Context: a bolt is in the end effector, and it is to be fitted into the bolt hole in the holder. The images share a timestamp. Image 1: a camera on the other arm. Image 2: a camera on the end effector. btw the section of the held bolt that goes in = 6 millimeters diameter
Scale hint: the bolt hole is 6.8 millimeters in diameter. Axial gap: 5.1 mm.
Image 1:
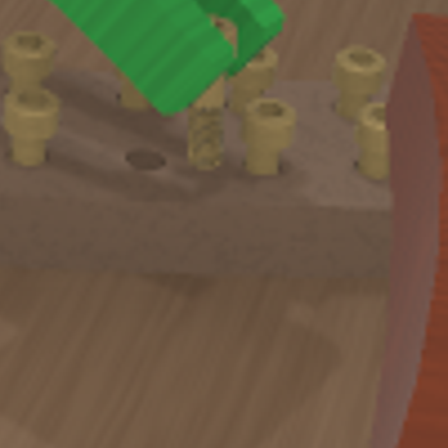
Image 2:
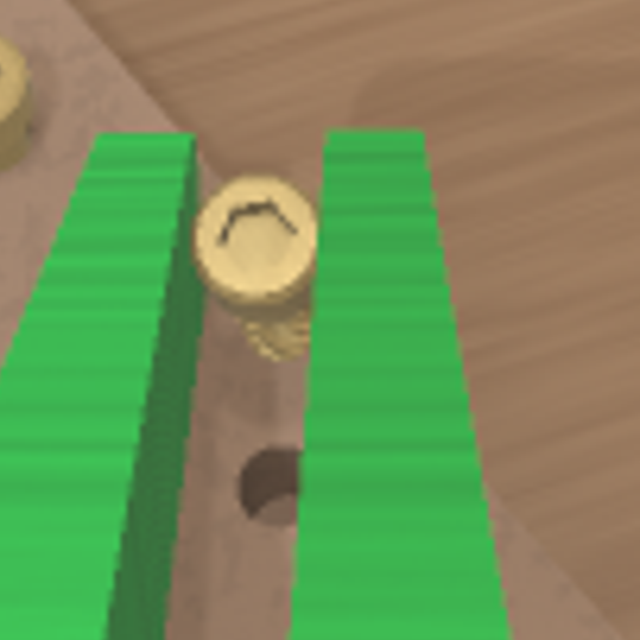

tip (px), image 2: [281, 326]
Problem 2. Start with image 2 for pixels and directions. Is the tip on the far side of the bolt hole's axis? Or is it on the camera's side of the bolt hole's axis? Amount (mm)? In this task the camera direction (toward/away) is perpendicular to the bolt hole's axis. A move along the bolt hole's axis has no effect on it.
far side, 11.2 mm
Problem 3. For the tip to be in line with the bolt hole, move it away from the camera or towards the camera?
towards
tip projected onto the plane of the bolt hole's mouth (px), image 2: [286, 349]
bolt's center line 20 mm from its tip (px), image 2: [261, 254]
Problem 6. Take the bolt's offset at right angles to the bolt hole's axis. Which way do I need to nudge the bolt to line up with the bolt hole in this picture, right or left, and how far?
Left, 2.6 mm
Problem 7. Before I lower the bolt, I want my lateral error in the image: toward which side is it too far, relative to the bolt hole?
The right.
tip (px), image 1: [205, 160]
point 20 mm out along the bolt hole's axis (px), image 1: [159, 57]
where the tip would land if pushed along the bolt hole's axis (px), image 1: [201, 186]
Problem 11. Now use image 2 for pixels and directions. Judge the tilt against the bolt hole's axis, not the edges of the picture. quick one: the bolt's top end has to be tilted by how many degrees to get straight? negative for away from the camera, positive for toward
-7°
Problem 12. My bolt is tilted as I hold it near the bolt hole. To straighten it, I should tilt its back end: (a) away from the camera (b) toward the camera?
a
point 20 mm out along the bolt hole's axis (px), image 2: [260, 400]
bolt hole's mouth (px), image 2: [279, 486]
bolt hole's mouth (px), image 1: [145, 160]
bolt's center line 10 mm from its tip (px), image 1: [206, 106]
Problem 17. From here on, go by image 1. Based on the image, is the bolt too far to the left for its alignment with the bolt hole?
No
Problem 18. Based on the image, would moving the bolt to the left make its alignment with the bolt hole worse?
No
